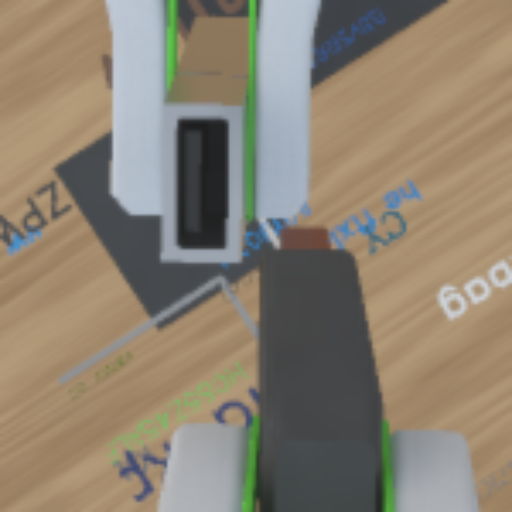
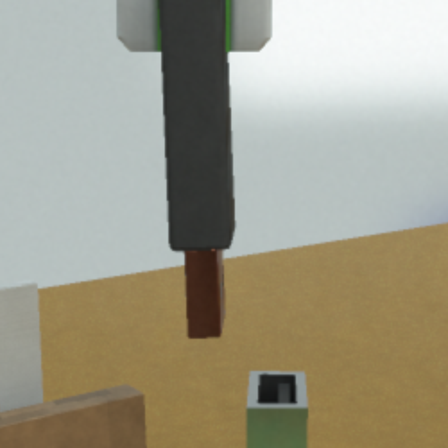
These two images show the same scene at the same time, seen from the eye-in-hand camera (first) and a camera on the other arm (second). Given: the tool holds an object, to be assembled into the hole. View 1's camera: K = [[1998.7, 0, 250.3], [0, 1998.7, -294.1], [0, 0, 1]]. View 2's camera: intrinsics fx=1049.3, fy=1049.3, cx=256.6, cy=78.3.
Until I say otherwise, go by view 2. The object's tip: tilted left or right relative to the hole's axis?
Right

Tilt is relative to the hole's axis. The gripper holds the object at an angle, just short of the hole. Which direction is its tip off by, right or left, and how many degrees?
Right, 2 degrees

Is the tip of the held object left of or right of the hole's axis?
Left

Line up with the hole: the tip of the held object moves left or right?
Right

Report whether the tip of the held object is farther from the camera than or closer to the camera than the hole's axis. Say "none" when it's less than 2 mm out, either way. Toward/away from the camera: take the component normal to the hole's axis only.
Farther

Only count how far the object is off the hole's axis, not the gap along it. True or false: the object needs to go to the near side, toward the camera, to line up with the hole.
True

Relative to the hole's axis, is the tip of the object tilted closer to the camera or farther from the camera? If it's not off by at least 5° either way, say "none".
none
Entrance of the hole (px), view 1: [202, 183]
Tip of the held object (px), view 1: [302, 291]
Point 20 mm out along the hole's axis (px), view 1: [186, 246]
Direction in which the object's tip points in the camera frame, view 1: [0.00, -0.01, 1.00]
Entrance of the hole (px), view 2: [277, 388]
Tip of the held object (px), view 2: [207, 326]
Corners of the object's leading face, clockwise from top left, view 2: [194, 315], [225, 314], [221, 338], [187, 339]
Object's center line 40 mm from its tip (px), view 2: [195, 38]
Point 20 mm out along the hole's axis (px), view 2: [278, 236]
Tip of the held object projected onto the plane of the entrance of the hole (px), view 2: [207, 369]
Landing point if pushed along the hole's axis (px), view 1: [303, 271]
